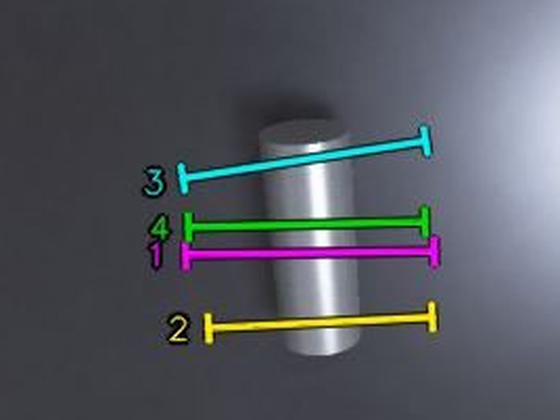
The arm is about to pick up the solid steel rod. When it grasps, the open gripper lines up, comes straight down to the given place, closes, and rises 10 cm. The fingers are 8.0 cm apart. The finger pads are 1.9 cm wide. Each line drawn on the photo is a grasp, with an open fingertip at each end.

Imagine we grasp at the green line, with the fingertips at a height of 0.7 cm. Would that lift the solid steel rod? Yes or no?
Yes
